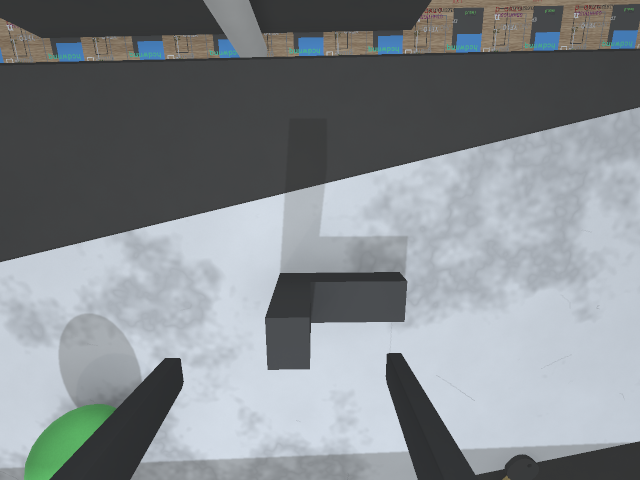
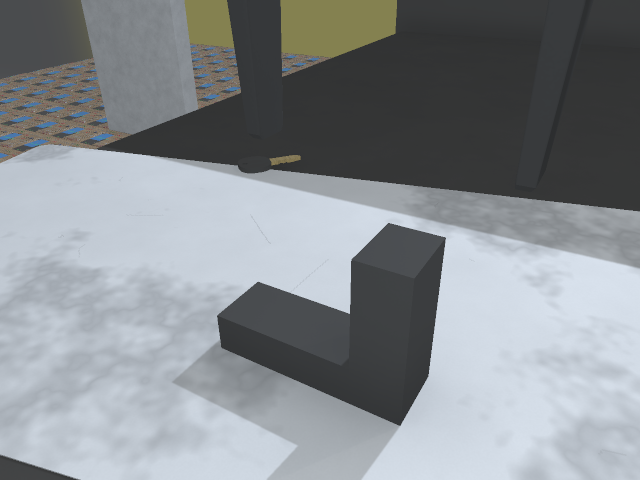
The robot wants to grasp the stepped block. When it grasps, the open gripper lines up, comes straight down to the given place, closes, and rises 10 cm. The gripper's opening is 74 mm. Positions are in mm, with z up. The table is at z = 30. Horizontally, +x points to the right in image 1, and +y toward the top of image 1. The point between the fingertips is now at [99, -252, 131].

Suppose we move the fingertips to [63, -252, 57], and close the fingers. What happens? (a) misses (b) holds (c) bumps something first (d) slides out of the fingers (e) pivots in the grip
c
